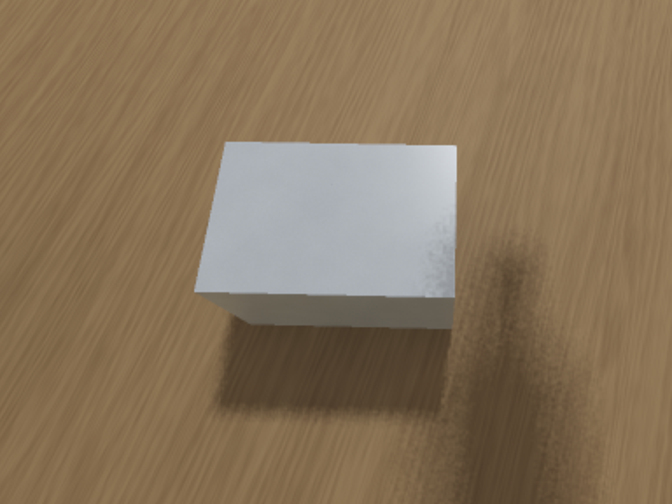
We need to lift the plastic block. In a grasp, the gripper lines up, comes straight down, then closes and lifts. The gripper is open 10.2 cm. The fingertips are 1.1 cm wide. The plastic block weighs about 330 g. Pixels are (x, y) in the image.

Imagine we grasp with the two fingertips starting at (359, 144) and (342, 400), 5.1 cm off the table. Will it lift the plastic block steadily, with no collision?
Yes.
